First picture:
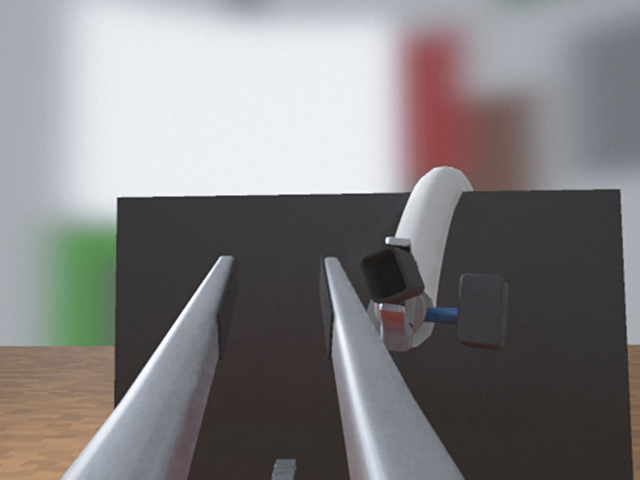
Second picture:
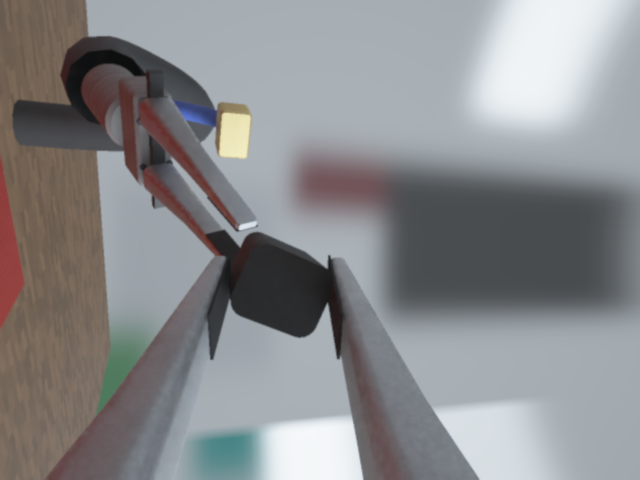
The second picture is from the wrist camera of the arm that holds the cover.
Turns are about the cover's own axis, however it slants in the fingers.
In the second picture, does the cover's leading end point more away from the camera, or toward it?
Away
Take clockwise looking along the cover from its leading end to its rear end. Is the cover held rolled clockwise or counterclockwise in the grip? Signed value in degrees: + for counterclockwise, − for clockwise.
23.8
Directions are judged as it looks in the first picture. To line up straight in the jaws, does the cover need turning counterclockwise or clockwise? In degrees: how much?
Clockwise, 23.8°
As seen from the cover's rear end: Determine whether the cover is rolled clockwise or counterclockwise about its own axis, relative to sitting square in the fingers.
Clockwise
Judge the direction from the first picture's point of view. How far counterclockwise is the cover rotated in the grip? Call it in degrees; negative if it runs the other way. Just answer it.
23.8
